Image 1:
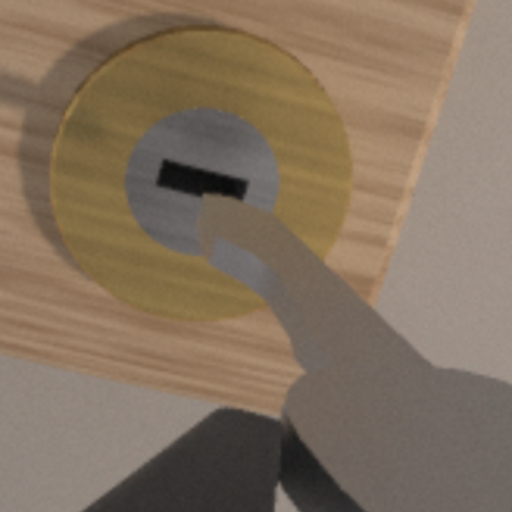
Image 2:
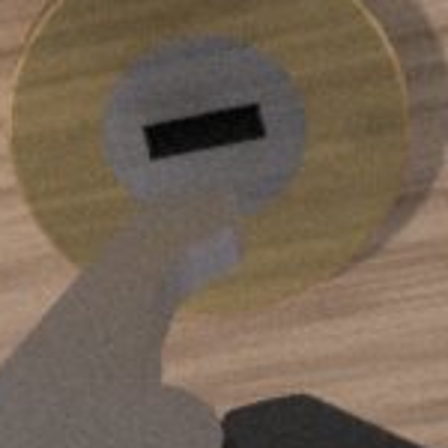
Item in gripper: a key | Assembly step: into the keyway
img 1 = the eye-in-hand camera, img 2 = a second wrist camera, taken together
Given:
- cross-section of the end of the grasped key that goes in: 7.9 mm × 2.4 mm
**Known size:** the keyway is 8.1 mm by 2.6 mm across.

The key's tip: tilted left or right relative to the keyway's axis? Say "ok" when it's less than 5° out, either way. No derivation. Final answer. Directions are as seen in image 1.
Left
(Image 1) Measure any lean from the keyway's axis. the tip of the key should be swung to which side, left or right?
right
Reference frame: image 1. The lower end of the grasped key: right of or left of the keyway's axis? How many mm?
Right, 0.5 mm
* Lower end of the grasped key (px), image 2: [217, 197]
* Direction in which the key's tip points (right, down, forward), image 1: [-0.48, -0.33, 0.82]
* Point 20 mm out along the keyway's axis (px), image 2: [223, 231]
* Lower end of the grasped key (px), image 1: [213, 208]
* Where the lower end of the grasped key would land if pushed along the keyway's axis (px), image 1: [206, 171]
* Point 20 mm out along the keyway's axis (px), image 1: [216, 262]
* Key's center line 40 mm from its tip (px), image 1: [485, 492]
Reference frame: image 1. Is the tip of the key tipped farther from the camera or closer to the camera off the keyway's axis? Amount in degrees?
Closer, 9°
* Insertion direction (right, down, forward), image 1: [-0.19, -0.24, 0.95]
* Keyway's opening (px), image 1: [202, 183]
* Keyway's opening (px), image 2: [203, 131]
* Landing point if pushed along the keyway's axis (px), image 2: [207, 147]
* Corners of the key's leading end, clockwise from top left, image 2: [195, 182], [231, 178], [240, 213], [204, 217]
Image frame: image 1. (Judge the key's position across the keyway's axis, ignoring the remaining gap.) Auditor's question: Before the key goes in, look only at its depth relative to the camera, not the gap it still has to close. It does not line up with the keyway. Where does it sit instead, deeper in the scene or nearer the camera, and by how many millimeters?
Nearer the camera, 1.1 mm
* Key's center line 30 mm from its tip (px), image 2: [46, 427]
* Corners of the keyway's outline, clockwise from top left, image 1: [162, 158], [249, 180], [241, 207], [155, 185]
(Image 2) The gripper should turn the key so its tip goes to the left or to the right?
So the tip goes to the left.
